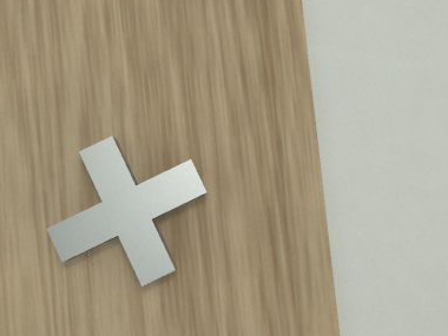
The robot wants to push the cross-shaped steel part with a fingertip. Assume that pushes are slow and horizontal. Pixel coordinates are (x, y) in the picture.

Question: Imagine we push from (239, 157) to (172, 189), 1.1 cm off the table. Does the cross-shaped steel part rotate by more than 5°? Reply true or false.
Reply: false
